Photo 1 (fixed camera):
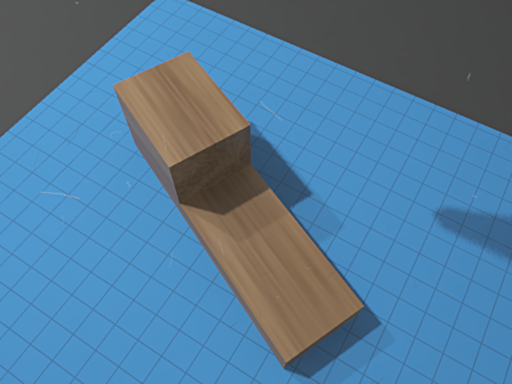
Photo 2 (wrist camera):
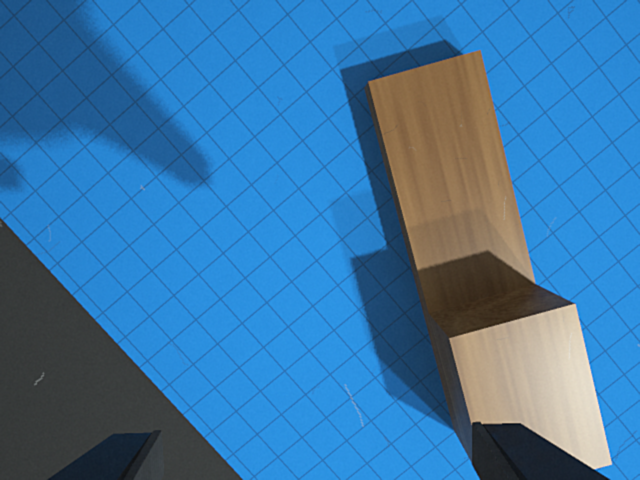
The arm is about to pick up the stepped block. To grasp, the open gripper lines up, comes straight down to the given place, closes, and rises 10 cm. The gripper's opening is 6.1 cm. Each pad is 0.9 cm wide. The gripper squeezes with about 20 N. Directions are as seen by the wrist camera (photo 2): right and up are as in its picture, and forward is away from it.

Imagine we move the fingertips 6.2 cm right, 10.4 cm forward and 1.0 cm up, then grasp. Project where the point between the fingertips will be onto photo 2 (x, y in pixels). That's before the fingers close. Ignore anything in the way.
[481, 321]

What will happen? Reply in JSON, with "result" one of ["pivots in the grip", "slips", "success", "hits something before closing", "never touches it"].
{"result": "success"}

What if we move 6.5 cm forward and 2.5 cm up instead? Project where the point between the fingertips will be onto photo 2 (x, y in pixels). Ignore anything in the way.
[318, 290]

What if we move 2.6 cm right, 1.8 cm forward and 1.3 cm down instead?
[431, 473]
